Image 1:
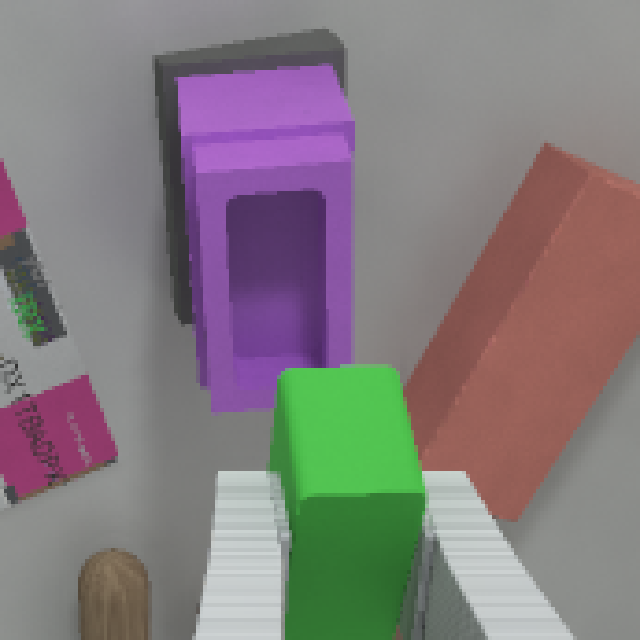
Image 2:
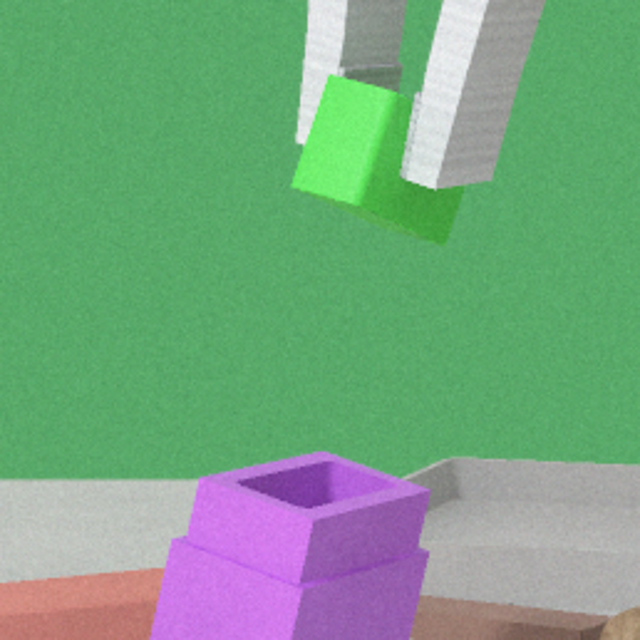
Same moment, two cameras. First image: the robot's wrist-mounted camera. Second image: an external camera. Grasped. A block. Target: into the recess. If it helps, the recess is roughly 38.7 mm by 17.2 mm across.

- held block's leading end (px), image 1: [325, 461]
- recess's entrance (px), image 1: [278, 294]
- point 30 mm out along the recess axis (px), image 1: [294, 377]
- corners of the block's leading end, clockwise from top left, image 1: [278, 367], [400, 364], [364, 541], [260, 544]
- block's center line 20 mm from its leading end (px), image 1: [344, 569]
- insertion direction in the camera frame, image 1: [-0.01, -0.57, 0.82]
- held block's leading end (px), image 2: [369, 217]
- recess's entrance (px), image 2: [318, 483]
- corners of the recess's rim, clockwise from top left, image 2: [231, 482], [330, 460], [401, 485], [305, 509]
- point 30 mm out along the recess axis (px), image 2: [351, 340]
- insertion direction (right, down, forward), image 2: [-0.23, 0.95, 0.20]
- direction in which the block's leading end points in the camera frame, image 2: [-0.32, 0.95, -0.03]
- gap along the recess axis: 54.9 mm
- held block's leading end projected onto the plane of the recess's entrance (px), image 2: [310, 480]
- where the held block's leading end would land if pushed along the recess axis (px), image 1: [289, 293]

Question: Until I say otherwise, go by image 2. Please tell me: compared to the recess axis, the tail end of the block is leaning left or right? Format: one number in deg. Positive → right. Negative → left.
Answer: 5.9

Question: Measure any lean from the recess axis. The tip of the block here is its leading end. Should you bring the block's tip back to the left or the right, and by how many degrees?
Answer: The right, 5.9°

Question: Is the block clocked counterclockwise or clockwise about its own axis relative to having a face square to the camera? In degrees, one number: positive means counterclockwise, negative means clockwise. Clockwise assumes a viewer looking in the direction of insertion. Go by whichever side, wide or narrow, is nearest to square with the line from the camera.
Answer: -32.3

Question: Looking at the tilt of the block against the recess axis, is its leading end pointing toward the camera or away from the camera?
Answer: toward

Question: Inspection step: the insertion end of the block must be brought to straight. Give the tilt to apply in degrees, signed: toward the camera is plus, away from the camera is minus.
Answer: -12.8°

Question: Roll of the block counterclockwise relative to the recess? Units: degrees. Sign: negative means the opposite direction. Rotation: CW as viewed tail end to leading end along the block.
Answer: -4.7

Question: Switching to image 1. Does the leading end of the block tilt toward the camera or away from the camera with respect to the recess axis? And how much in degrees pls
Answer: toward, 14.0°

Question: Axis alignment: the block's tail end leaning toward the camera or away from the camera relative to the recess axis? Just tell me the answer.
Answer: away
